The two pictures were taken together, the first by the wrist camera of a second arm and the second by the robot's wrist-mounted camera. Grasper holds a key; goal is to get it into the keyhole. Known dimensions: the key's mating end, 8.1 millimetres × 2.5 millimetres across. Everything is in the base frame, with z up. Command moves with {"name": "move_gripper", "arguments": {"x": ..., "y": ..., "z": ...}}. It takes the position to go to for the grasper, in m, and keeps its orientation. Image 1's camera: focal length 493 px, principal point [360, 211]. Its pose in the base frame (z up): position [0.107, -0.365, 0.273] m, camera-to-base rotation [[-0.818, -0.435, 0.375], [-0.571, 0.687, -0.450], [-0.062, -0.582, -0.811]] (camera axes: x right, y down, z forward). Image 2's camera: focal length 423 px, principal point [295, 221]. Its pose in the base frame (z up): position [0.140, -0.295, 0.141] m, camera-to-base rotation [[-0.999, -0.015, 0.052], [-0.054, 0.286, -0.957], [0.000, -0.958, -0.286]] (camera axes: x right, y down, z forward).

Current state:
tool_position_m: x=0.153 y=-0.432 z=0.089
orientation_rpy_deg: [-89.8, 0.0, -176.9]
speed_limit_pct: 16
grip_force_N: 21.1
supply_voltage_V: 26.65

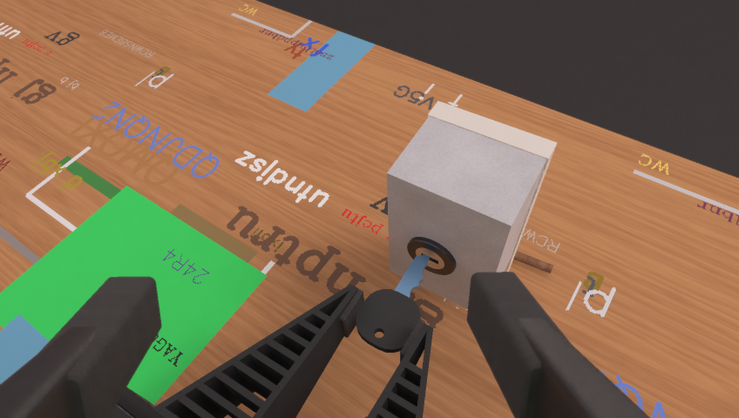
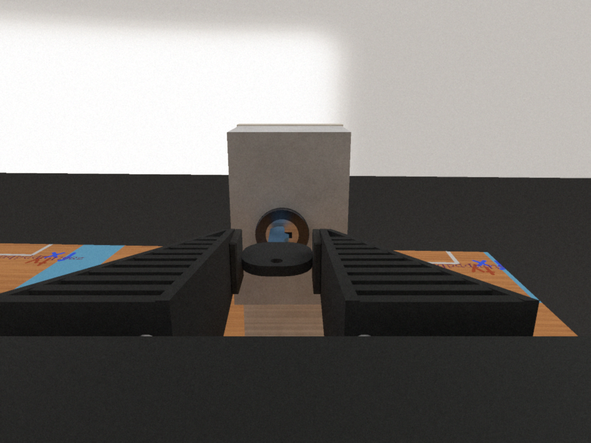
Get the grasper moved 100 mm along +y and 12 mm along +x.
{"name": "move_gripper", "arguments": {"x": 0.165, "y": -0.332, "z": 0.089}}
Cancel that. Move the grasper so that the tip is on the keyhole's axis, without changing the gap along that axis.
{"name": "move_gripper", "arguments": {"x": 0.152, "y": -0.432, "z": 0.086}}
